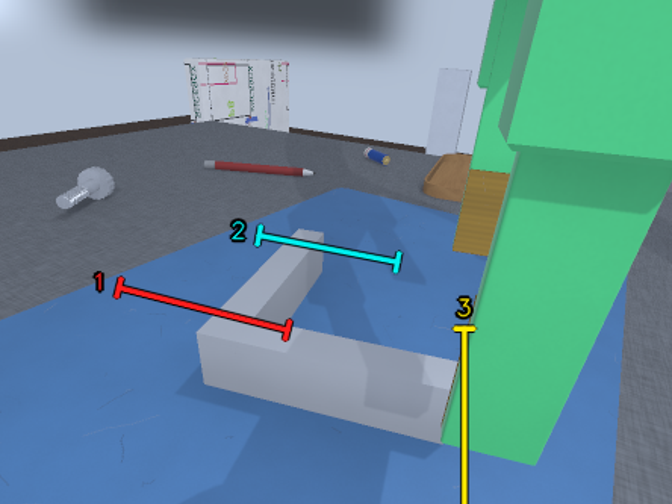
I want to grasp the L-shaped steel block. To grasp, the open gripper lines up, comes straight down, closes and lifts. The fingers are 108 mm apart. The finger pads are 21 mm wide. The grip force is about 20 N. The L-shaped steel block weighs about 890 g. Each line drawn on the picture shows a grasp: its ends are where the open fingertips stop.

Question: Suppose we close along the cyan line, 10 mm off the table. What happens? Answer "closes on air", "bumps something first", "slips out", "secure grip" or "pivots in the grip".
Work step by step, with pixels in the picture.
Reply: Open fingertips: (259, 235) and (397, 262)
Way in: clear.
Between the pads: nothing. They close 6 mm to the side of it.
Answer: closes on air
